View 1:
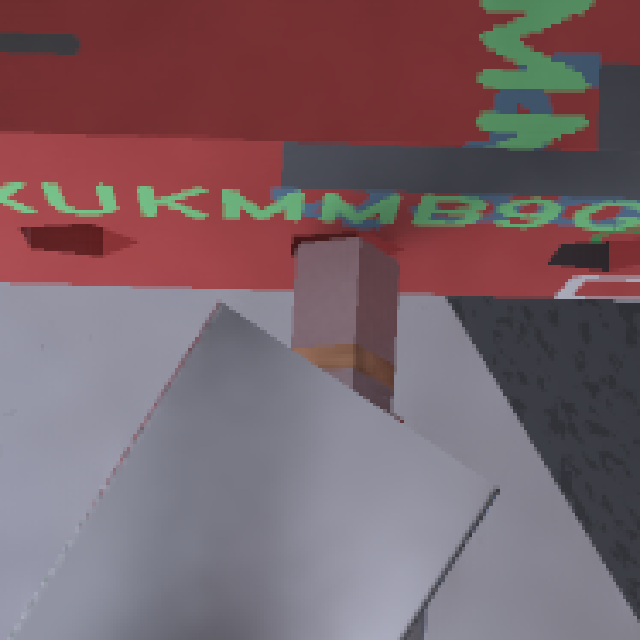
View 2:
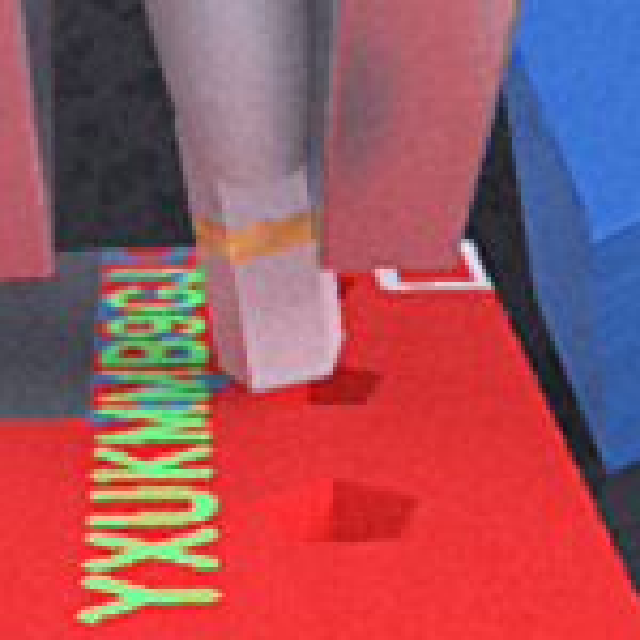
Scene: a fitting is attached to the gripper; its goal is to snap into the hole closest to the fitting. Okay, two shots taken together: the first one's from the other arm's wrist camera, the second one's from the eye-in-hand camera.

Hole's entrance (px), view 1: [342, 248]
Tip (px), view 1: [344, 258]
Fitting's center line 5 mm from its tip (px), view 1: [340, 320]
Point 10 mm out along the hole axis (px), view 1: [339, 375]
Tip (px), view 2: [284, 364]
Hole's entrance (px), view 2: [314, 384]
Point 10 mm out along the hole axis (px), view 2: [316, 225]
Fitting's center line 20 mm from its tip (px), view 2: [233, 33]
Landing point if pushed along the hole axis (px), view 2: [284, 384]
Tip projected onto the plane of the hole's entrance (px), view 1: [344, 241]
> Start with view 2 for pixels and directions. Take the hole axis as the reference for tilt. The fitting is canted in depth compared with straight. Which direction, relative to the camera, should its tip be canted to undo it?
Toward the camera
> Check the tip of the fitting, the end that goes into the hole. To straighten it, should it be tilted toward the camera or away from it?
Toward the camera
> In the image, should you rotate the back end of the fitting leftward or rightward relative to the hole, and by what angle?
Rightward, 9°
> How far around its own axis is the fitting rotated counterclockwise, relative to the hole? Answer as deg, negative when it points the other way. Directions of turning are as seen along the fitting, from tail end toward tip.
+6
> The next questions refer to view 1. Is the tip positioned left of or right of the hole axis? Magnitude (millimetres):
Right, 0.2 mm
